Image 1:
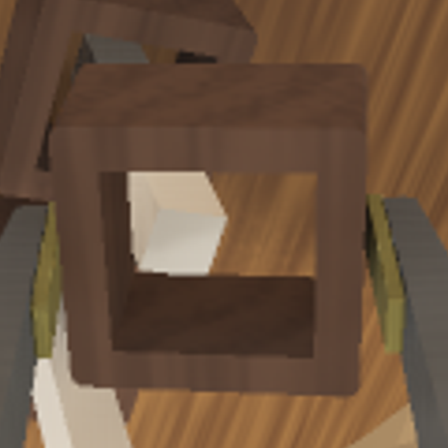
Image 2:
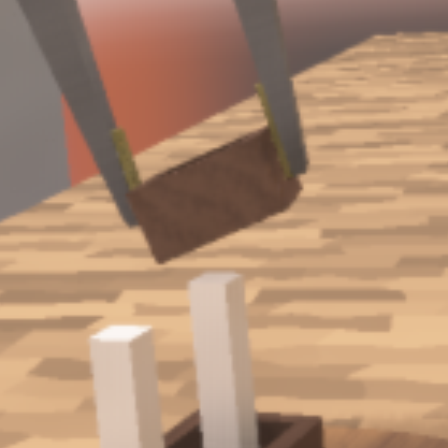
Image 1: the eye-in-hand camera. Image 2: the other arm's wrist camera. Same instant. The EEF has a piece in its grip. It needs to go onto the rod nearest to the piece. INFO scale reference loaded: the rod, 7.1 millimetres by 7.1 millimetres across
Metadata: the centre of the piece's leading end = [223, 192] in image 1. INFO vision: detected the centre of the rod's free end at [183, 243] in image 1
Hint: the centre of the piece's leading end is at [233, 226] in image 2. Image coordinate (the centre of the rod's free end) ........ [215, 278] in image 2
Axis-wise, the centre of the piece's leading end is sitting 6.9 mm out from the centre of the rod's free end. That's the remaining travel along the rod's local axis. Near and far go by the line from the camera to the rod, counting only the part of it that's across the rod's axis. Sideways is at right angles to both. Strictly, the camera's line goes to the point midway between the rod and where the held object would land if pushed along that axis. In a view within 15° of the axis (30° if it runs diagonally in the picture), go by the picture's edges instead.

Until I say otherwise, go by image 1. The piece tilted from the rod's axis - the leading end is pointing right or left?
Right
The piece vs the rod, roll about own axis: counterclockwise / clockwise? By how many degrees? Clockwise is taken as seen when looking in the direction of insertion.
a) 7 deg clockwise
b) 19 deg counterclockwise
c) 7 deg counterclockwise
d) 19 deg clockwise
b
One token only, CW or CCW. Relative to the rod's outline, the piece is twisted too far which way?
CCW
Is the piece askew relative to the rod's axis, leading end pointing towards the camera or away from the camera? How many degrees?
Away, 10 deg
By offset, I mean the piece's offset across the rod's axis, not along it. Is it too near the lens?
Yes
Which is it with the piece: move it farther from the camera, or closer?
Move it farther from the camera, 7.9 mm.
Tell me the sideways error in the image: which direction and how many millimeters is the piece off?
Right, 5.5 mm
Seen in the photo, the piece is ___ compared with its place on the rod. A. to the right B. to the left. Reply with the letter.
A
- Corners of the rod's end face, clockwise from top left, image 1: [159, 207], [227, 217], [206, 278], [139, 269]
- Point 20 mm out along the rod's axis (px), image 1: [236, 364]
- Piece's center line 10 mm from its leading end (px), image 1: [213, 246]
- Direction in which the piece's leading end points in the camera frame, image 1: [0.15, -0.52, 0.84]
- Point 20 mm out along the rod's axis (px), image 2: [204, 163]
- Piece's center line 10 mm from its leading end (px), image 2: [210, 174]
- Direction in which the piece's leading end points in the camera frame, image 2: [0.41, 0.91, 0.03]
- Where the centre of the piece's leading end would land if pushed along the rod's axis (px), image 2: [236, 263]
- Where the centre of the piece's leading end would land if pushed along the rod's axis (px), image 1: [205, 156]
